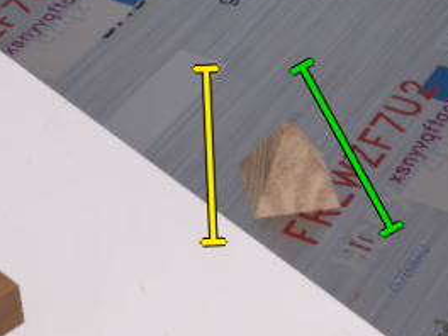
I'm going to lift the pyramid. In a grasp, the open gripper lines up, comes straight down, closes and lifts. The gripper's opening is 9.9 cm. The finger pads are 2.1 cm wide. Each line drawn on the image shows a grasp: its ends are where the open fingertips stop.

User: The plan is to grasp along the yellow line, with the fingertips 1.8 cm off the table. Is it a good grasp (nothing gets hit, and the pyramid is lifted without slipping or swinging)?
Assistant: No.
